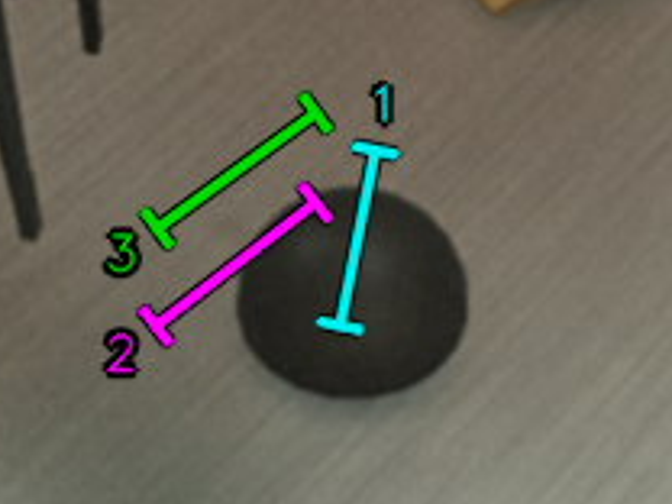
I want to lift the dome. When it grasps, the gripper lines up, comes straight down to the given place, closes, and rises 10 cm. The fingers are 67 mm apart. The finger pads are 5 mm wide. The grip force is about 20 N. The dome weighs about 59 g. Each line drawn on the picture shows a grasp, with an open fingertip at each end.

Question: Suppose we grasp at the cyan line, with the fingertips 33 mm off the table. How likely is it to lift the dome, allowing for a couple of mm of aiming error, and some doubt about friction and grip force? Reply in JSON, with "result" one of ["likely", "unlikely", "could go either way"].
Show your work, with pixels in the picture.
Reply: Open fingertips: (340, 325) and (375, 150)
Way in: clear.
The fingers overlap it by 3 mm from their tips.
They meet a corner or a slope.
That's too steep for friction to hold.
Answer: {"result": "unlikely"}
